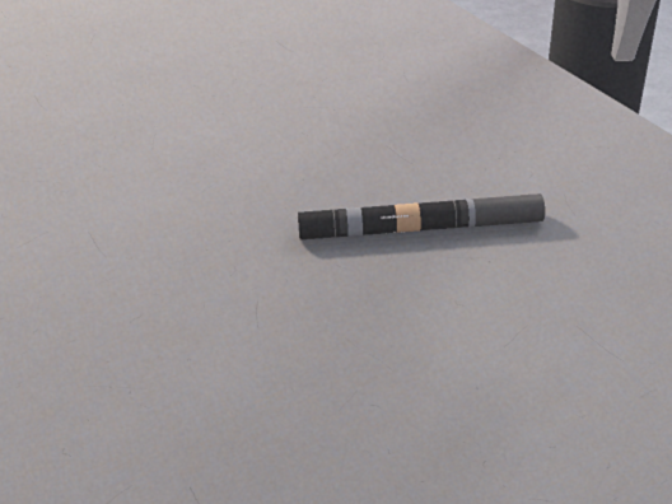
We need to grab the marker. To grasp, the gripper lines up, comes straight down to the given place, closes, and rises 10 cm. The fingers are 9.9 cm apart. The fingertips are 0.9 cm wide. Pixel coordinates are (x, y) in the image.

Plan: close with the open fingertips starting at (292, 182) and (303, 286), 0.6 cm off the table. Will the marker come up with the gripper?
Yes
